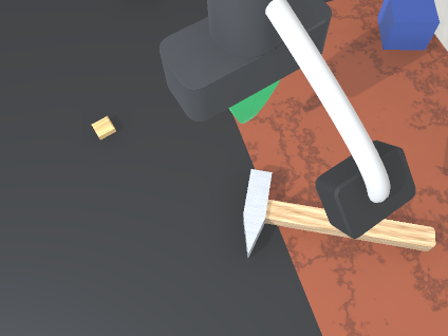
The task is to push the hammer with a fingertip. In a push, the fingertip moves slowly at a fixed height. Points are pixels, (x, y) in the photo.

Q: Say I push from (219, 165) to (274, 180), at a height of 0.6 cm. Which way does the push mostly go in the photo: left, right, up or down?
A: right

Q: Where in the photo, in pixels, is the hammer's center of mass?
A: (266, 208)

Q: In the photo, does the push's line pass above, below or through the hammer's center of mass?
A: Above it

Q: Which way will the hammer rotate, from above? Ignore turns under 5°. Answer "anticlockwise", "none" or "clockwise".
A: clockwise
